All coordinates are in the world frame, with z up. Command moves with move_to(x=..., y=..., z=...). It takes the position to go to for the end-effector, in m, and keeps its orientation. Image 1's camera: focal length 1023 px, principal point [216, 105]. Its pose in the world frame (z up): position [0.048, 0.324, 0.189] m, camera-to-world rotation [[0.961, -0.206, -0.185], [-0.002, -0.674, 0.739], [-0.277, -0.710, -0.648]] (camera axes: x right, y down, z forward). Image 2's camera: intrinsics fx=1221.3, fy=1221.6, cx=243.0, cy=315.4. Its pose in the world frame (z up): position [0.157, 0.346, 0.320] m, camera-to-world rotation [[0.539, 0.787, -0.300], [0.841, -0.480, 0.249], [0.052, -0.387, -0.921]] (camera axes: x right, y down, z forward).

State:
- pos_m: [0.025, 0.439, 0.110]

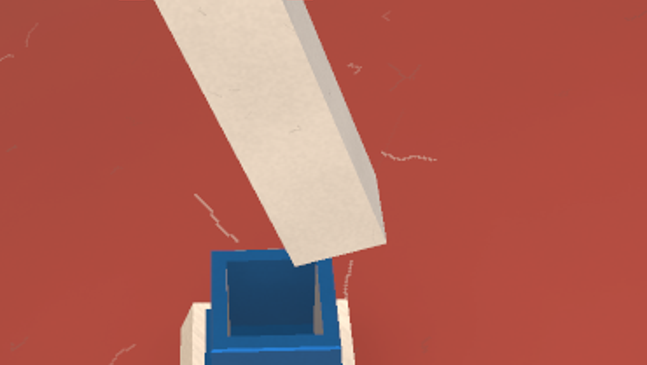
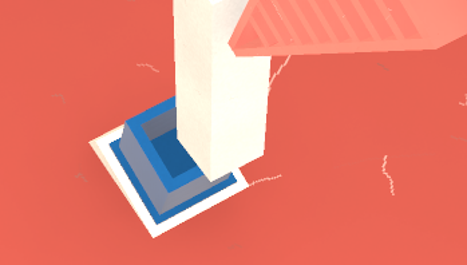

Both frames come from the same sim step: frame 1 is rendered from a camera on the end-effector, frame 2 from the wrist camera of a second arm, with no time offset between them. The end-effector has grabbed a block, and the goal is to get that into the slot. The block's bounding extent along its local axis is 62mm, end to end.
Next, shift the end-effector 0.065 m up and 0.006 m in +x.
move_to(x=0.031, y=0.439, z=0.175)
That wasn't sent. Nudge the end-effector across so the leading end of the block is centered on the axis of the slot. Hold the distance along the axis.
move_to(x=0.015, y=0.438, z=0.113)
